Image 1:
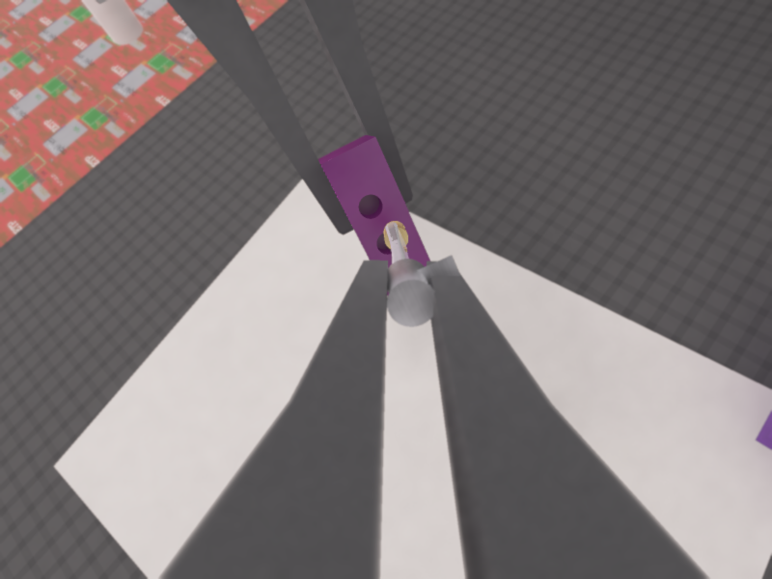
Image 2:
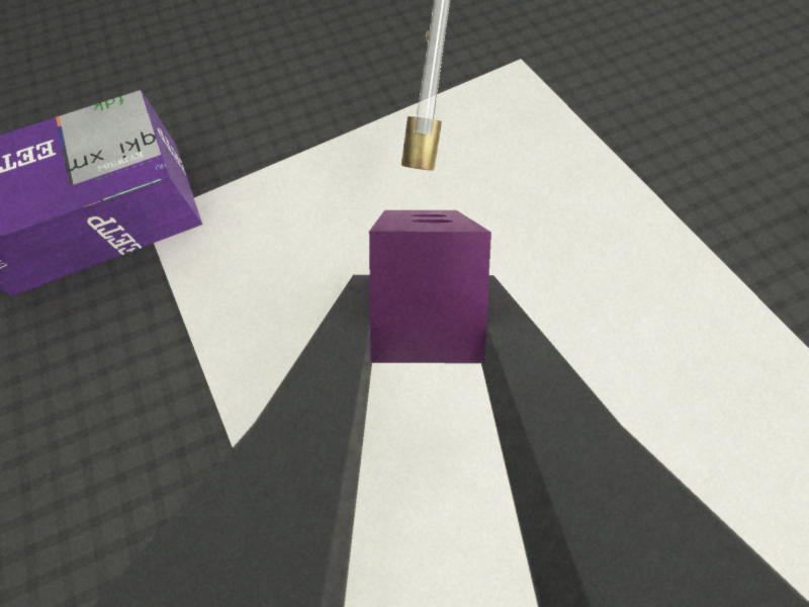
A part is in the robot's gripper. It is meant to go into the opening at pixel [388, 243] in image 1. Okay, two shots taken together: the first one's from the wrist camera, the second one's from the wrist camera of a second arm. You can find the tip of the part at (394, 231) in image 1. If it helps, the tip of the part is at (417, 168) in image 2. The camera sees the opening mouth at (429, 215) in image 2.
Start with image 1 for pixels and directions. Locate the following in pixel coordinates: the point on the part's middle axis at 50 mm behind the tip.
(406, 280)

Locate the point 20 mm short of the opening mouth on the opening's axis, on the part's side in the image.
(400, 258)

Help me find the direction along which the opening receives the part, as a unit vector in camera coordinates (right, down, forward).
[-0.19, -0.34, 0.92]

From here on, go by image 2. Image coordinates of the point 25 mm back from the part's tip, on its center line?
(436, 39)

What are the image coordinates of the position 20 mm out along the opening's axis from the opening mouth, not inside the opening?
(430, 124)

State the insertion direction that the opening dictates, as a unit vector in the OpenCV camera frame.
[-0.01, 0.97, 0.26]

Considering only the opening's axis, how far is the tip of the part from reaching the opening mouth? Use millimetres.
10.5 mm

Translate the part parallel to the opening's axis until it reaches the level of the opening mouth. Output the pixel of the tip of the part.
(417, 217)

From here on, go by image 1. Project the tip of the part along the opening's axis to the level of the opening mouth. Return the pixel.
(388, 225)

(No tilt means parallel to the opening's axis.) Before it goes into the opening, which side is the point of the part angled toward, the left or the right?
It's angled toward the right.

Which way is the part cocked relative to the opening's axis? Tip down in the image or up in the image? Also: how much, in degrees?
0 degrees

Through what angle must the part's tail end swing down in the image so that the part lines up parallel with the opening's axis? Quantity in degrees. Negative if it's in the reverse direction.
0

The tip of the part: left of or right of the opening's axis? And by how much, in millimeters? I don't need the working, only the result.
right, 0.1 mm

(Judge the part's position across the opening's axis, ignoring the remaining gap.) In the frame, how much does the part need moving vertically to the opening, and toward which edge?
6.6 mm, toward the bottom edge

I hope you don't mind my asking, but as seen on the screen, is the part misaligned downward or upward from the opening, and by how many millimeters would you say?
Upward, 6.6 mm

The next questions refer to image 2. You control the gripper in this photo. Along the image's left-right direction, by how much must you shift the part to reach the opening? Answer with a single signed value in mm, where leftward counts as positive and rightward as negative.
-2.7 mm

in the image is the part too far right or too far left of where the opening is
too far left
